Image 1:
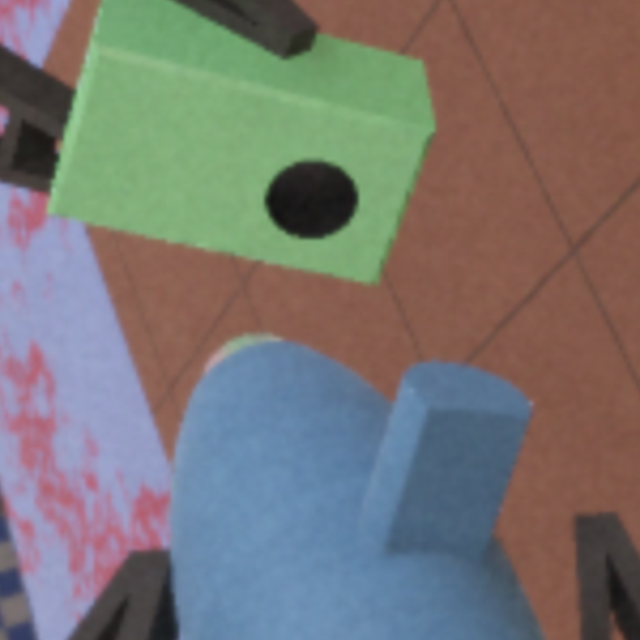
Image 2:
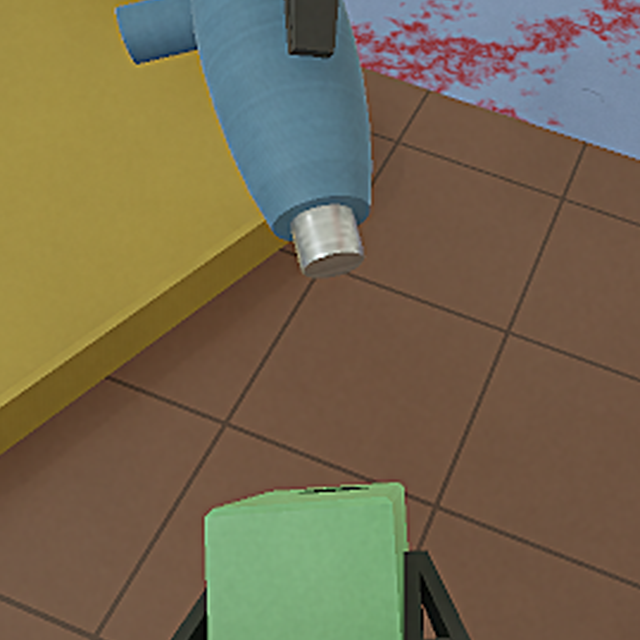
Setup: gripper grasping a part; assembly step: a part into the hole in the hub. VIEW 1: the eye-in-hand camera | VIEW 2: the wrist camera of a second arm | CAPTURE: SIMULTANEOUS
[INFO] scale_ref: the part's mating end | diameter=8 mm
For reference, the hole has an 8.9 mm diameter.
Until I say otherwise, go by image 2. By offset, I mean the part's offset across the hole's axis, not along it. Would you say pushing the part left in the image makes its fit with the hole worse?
No
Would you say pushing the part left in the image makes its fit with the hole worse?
No
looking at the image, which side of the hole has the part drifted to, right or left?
right
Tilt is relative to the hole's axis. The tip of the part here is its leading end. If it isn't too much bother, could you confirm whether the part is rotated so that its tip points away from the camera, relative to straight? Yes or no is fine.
No
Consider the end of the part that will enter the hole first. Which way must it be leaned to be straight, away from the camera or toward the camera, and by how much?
Away from the camera, 10°
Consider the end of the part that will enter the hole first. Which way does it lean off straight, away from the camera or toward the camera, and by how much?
Toward the camera, 10°
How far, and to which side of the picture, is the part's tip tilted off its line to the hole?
10° to the right
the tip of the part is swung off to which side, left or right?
right
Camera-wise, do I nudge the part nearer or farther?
farther
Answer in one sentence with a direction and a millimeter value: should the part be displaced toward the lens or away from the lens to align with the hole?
It should be displaced 5.3 mm away from the lens.
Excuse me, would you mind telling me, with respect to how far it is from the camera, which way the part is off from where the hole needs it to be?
Too near the camera
